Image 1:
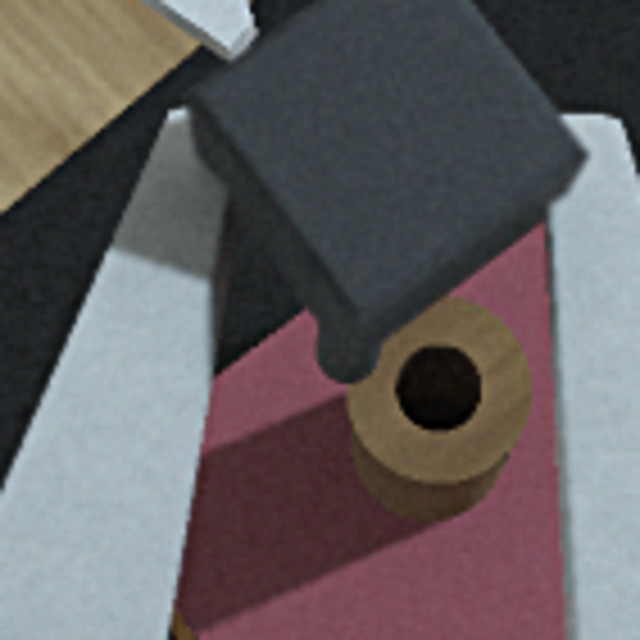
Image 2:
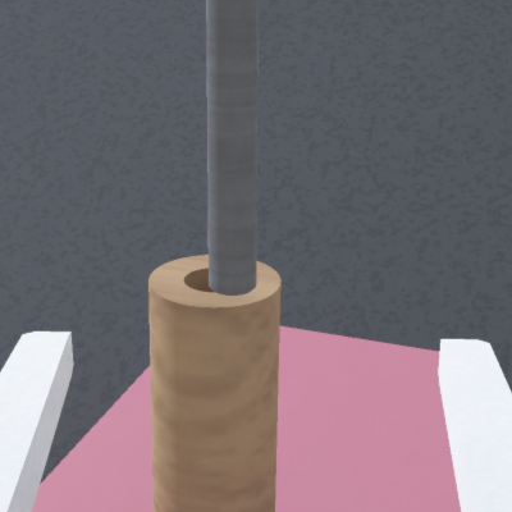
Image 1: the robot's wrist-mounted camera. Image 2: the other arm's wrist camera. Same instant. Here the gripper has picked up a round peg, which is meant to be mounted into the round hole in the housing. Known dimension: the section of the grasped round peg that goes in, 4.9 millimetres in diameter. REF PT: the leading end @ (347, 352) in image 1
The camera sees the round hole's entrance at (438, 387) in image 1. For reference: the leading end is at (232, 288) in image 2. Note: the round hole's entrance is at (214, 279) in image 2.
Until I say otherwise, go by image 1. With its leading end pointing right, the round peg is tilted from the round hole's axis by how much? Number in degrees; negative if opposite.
-2
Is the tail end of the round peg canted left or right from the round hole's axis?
Right
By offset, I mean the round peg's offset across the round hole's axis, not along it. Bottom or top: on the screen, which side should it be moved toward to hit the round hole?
bottom
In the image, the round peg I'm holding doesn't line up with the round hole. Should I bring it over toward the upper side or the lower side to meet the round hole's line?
lower
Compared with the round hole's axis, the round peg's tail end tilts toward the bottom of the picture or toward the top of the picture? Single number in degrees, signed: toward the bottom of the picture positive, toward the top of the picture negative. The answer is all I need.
1
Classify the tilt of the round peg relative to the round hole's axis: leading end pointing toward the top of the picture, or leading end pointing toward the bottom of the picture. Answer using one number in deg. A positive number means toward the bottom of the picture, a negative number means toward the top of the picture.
-1
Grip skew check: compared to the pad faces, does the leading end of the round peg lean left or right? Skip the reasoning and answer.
Left
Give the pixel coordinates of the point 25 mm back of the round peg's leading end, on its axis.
(357, 295)
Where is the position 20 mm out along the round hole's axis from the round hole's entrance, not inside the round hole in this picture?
(447, 344)
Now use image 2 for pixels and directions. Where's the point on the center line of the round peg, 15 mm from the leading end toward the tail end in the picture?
(232, 147)
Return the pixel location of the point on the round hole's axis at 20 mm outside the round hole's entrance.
(215, 102)
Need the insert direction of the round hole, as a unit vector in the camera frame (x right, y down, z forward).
[-0.01, 0.92, 0.38]
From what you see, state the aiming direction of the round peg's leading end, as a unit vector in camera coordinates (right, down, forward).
[0.00, 0.94, 0.35]
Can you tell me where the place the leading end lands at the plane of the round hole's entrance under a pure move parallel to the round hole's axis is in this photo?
(232, 307)
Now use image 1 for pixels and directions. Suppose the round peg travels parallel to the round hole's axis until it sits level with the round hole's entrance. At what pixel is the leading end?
(347, 357)
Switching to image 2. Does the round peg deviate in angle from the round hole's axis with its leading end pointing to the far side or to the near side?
Near side
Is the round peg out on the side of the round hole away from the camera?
No
